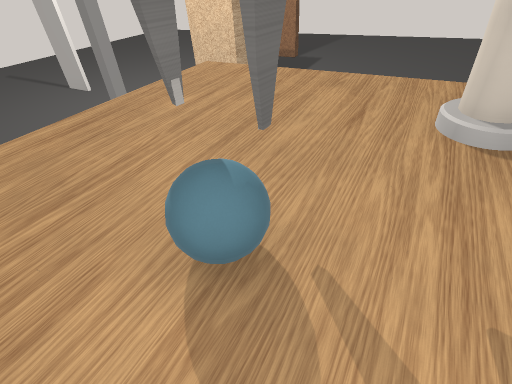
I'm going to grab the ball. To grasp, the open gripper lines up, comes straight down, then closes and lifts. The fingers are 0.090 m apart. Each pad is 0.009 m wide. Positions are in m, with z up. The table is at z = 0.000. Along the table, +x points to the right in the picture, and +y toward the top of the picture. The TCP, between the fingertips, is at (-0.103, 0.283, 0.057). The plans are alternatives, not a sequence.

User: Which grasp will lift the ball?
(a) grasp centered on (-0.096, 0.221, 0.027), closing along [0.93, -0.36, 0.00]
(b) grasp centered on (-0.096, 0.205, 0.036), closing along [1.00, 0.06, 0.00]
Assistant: (b)

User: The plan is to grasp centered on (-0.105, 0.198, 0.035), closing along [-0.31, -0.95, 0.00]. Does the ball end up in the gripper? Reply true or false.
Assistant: true

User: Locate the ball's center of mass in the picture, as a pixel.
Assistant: (218, 210)

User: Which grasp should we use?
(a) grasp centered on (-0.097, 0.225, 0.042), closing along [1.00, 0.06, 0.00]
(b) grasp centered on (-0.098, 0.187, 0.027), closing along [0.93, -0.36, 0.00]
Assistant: (b)

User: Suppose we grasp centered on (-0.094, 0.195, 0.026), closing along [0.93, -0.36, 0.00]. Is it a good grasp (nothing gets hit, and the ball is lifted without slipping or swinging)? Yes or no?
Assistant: Yes

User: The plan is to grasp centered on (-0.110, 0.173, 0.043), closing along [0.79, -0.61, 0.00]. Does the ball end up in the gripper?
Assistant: No.

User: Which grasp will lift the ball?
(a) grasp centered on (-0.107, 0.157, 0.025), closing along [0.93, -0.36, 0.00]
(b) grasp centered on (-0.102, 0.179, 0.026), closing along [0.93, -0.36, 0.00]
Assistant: (b)

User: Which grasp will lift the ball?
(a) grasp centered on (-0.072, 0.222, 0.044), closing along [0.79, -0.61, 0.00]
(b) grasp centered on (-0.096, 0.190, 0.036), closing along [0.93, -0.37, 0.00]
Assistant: (b)

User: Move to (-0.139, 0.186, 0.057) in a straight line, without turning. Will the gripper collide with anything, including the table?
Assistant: Yes.

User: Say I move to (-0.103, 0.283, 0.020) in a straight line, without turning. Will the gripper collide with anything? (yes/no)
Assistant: no
